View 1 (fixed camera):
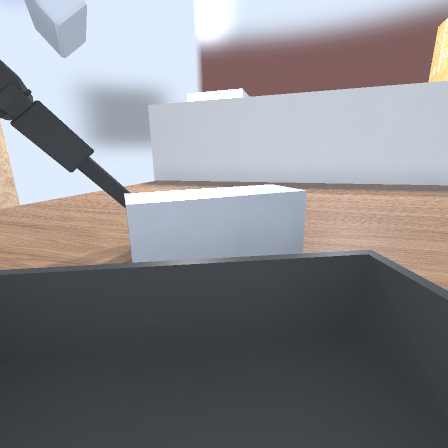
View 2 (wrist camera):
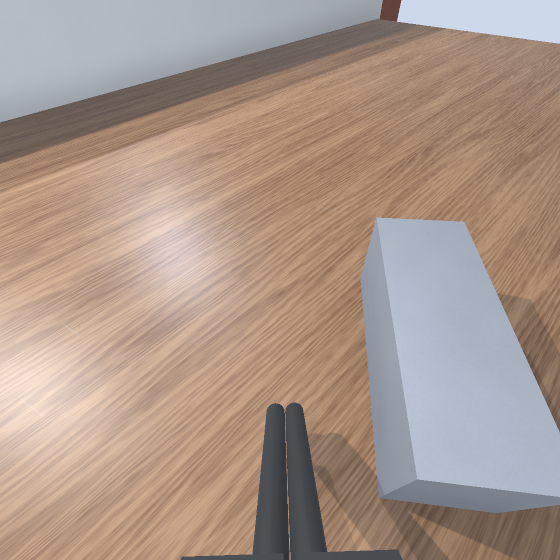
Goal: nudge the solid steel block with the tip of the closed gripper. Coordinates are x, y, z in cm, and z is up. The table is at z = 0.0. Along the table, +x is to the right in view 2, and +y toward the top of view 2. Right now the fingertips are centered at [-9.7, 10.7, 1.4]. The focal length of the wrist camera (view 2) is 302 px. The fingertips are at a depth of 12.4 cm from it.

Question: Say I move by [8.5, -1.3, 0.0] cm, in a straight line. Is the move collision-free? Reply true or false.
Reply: false

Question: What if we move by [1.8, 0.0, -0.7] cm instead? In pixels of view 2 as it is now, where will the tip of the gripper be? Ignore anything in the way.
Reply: [326, 420]

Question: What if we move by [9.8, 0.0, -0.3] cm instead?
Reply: [521, 416]

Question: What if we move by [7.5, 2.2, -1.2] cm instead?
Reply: [439, 374]

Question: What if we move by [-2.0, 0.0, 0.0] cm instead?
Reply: [237, 416]

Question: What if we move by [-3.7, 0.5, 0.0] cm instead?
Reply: [197, 402]
